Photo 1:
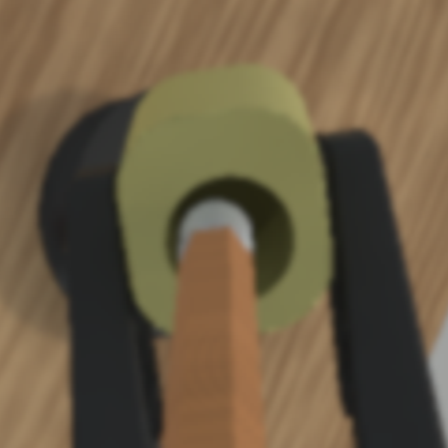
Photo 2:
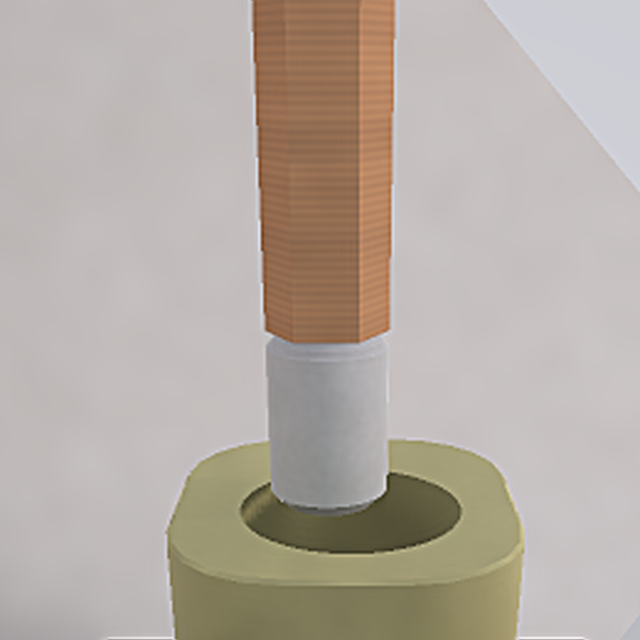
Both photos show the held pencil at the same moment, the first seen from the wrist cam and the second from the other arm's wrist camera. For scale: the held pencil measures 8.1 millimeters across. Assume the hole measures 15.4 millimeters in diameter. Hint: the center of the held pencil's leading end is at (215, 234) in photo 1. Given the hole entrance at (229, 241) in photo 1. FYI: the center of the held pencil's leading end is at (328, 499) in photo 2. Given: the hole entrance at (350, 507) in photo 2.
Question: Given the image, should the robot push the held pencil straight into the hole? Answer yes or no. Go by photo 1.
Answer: Yes. It's lined up and straight, so guide it straight in.
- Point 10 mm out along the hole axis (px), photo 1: (230, 263)
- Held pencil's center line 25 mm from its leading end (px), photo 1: (215, 292)
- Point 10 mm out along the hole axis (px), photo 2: (351, 364)
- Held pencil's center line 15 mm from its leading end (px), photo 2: (326, 279)
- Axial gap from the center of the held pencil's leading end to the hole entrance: 0.2 mm
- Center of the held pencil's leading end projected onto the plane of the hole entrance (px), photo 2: (328, 501)
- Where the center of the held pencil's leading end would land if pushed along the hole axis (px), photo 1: (215, 233)
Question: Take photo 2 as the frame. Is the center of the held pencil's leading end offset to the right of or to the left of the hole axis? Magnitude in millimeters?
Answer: 1.5 mm left
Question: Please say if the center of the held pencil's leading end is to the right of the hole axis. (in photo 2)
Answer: No
